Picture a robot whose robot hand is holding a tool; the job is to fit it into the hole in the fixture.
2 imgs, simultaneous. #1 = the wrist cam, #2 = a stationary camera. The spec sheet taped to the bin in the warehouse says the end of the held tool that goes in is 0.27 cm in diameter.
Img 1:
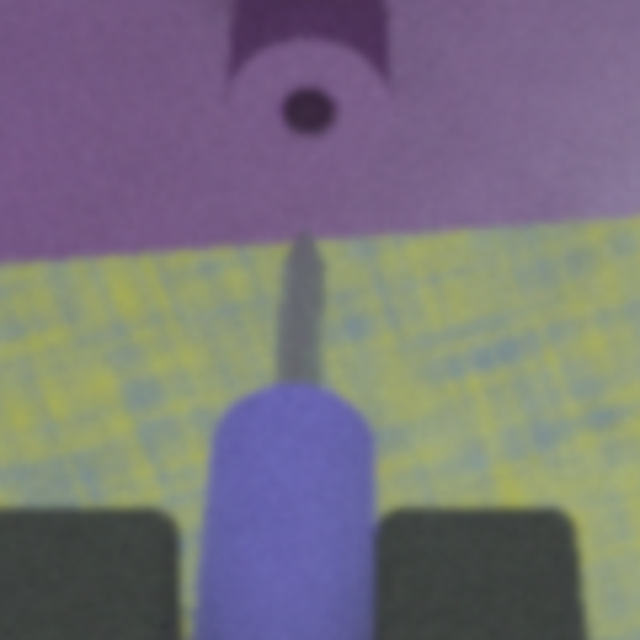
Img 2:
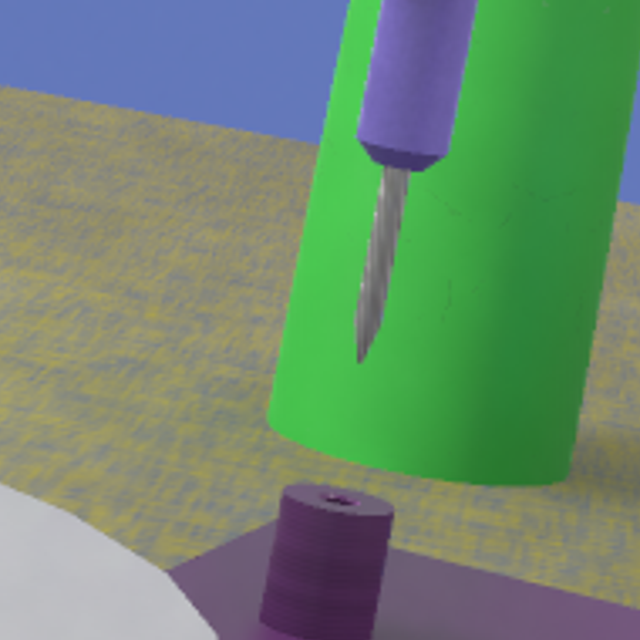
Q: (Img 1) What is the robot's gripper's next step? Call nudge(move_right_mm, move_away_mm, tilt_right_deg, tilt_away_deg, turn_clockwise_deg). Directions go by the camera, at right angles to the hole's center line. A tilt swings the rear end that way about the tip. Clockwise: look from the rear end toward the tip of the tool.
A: nudge(0.0, -0.4, 1, 0, 0)
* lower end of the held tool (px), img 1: [305, 231]
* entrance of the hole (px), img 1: [307, 113]
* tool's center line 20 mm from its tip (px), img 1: [294, 433]
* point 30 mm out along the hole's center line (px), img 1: [302, 387]
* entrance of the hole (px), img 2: [338, 499]
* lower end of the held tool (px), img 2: [360, 363]
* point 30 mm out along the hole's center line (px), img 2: [393, 201]
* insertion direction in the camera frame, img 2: [-0.18, 0.97, 0.16]
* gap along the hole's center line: 14 mm
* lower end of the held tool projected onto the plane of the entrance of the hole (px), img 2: [335, 498]
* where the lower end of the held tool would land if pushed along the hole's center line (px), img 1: [307, 118]
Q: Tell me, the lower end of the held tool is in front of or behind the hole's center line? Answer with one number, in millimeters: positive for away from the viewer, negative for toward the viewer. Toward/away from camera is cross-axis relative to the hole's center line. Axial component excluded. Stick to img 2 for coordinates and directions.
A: 0
